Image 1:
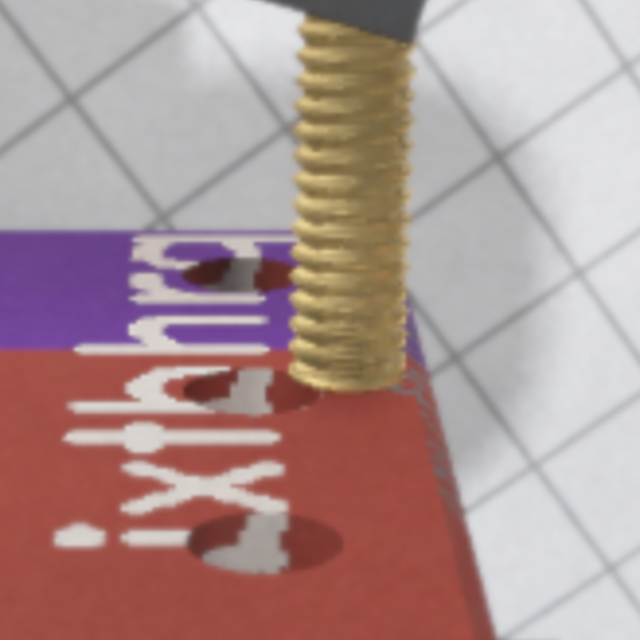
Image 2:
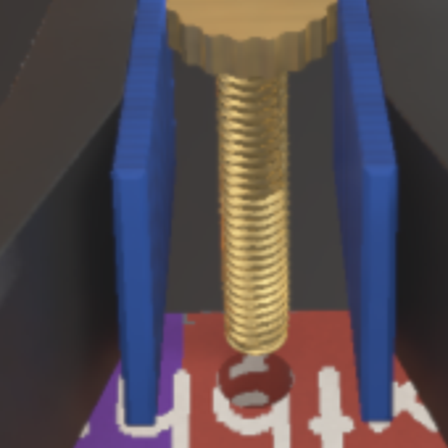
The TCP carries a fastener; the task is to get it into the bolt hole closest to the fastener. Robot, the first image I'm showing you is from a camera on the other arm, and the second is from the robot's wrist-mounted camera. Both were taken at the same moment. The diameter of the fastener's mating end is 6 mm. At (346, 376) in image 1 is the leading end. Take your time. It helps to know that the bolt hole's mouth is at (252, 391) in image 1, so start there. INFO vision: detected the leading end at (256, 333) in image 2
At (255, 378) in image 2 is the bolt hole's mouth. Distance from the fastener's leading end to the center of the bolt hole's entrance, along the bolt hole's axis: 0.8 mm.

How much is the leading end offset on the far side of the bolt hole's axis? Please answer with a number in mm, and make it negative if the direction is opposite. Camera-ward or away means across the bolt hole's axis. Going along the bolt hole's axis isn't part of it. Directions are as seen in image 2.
4.7

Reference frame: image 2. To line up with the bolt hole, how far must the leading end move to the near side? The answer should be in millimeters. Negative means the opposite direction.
4.7
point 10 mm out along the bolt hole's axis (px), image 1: (254, 197)
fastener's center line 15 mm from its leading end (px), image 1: (355, 79)
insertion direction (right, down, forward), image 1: [0.00, 0.91, 0.42]
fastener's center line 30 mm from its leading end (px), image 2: (252, 84)
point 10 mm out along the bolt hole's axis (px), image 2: (253, 302)
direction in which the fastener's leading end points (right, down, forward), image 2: [0.01, 0.80, 0.61]
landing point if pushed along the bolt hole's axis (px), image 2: (256, 339)
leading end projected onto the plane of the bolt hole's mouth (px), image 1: (346, 392)
